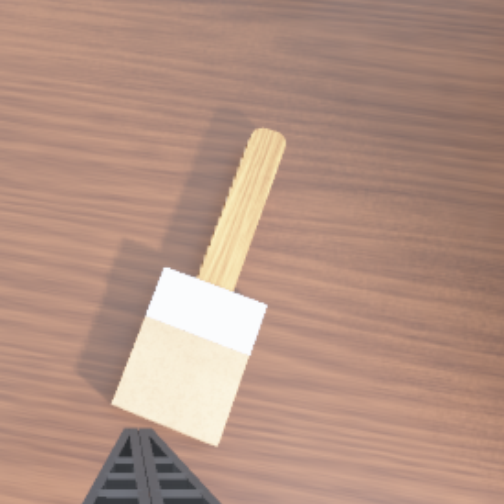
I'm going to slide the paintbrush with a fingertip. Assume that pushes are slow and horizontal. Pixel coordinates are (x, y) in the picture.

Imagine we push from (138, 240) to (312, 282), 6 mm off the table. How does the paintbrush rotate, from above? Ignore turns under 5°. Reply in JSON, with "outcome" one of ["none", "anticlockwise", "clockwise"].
{"outcome": "clockwise"}

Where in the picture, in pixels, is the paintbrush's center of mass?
(207, 302)

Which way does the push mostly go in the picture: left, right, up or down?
right
